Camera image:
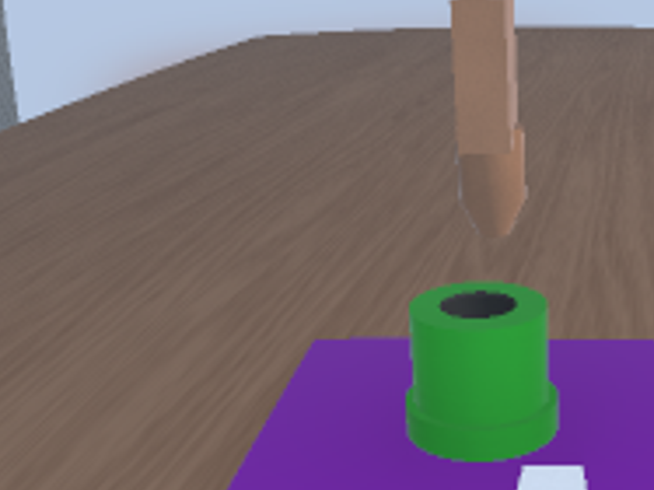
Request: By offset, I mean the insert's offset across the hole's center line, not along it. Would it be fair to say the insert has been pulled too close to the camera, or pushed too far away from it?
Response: pushed
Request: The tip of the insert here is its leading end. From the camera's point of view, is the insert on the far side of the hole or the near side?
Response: The far side
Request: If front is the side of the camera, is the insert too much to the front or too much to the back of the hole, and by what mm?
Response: Too much to the back, 10 mm.
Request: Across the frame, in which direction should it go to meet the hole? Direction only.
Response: left
